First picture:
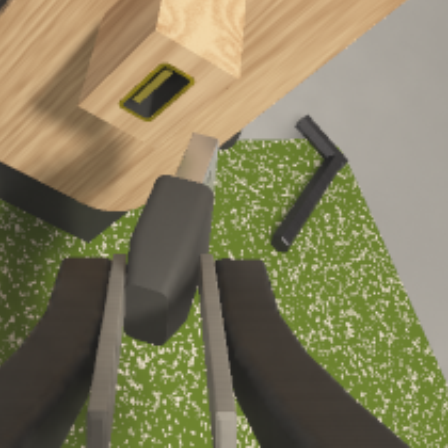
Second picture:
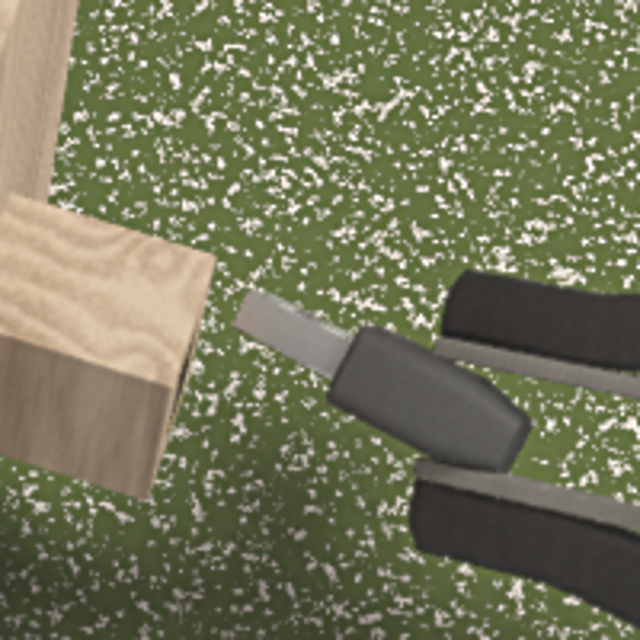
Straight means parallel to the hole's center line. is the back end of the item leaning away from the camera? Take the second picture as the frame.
no
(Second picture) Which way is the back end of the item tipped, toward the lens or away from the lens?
Toward the lens
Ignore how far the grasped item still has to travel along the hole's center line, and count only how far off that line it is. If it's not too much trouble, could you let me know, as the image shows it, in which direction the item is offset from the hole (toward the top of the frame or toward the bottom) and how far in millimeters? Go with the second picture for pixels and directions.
Toward the top of the frame, 9 mm
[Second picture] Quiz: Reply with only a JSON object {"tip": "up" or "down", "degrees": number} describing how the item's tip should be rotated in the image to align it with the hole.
{"tip": "down", "degrees": 10}
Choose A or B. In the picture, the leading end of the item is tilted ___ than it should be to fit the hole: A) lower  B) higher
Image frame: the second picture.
B
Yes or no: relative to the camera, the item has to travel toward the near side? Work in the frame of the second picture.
Yes
